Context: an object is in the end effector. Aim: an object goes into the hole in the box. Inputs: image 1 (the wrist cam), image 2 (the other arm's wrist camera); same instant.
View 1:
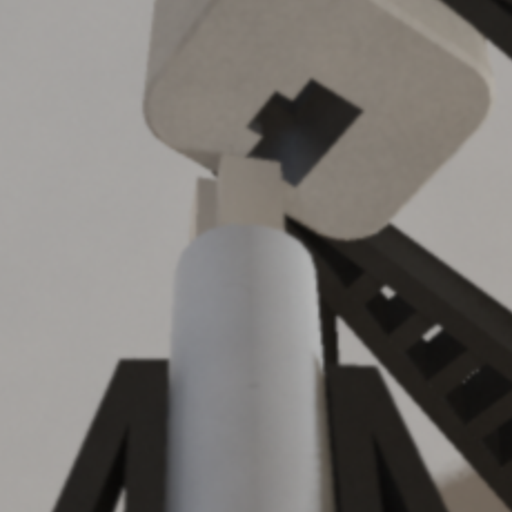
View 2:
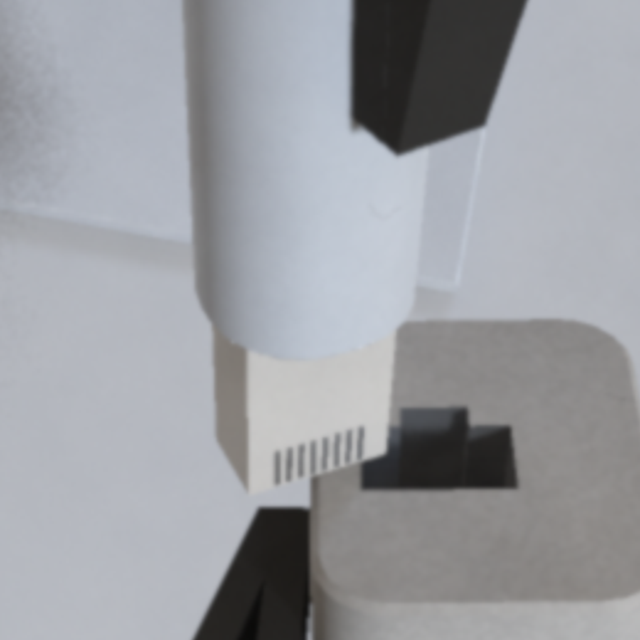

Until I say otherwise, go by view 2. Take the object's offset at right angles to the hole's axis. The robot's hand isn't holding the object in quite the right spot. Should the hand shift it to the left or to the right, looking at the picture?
It should shift it to the right.
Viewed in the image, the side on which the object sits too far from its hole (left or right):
Left
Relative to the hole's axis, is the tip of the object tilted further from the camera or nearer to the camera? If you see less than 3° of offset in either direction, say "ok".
ok
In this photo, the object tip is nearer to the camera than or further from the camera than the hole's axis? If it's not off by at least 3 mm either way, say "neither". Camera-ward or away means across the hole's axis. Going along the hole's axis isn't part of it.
neither
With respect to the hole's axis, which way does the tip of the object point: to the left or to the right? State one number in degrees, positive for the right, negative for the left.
-2
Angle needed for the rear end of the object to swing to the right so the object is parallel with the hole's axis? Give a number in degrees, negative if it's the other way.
-2
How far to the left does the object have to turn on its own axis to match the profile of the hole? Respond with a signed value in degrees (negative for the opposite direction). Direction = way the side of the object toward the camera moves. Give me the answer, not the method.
25
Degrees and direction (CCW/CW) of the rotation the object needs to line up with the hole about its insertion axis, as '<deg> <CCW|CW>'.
25 CW
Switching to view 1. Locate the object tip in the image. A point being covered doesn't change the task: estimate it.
(241, 200)
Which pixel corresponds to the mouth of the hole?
(303, 134)
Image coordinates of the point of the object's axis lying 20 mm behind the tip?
(243, 309)
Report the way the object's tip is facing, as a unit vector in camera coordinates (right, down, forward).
[0.06, -0.69, 0.72]
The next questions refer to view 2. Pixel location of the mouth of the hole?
(437, 457)
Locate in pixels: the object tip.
(300, 449)
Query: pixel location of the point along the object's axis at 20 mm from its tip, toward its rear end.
(305, 234)
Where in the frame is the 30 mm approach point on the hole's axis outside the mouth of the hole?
(460, 111)
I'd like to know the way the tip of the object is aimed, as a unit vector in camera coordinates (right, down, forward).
[-0.03, 0.63, 0.77]
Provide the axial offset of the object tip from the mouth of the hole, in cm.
0.04
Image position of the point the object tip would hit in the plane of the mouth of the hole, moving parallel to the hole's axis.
(300, 452)
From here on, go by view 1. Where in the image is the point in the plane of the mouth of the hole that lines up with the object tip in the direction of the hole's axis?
(241, 198)
